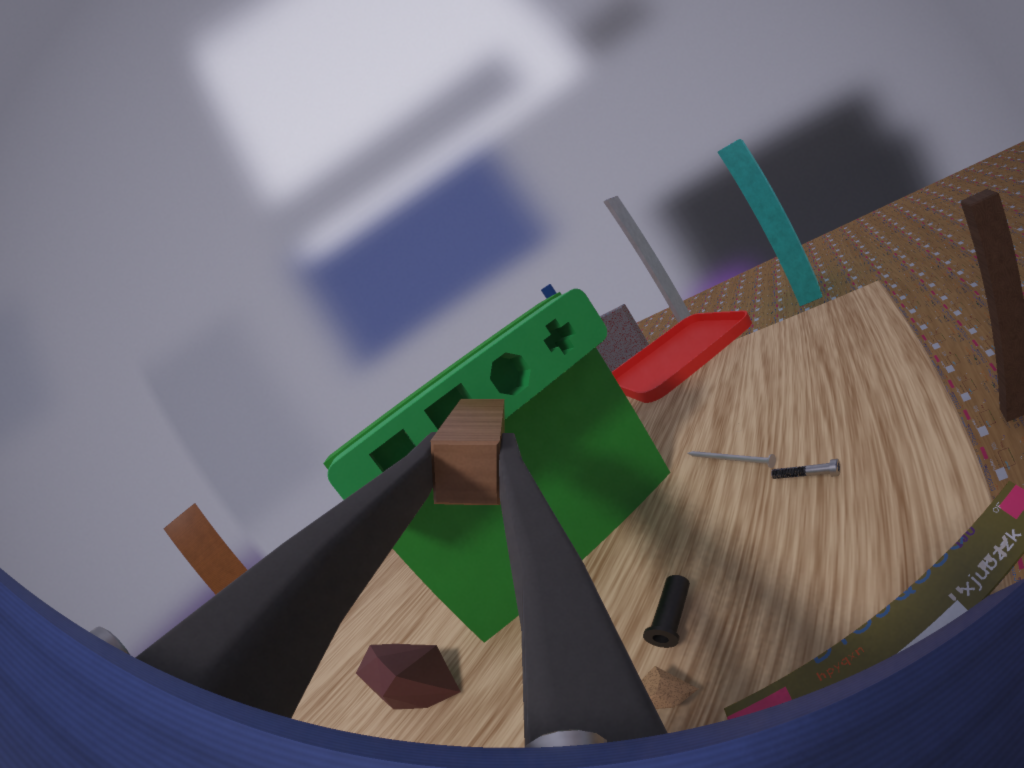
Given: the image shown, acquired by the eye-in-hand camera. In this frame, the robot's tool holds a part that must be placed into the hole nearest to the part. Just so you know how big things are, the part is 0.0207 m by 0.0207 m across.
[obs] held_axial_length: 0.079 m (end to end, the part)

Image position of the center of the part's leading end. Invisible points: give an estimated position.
(482, 419)
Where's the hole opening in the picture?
(456, 415)
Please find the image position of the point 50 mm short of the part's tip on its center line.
(473, 448)
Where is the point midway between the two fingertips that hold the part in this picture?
(472, 451)
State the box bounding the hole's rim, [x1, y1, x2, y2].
[423, 382, 487, 448]
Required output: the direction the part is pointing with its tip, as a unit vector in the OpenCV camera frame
[0.00, -0.13, 0.99]
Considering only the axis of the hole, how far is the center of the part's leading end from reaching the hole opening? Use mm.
Unclear when looking along the axis: probably 0 to 14 mm. A side view would help.
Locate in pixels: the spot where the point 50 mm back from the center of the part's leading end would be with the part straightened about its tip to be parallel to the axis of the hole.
(519, 425)
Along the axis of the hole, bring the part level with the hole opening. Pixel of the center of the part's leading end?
(477, 419)
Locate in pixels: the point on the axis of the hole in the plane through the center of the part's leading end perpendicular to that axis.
(460, 416)
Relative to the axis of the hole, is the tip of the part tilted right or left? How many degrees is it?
Right, 19°
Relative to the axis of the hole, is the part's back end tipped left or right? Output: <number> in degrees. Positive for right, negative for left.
-19
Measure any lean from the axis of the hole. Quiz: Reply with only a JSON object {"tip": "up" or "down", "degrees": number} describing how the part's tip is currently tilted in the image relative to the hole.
{"tip": "up", "degrees": 10}
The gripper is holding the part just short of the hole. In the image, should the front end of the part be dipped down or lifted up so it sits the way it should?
down
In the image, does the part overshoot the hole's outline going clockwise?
Yes.
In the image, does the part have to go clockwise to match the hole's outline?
No.
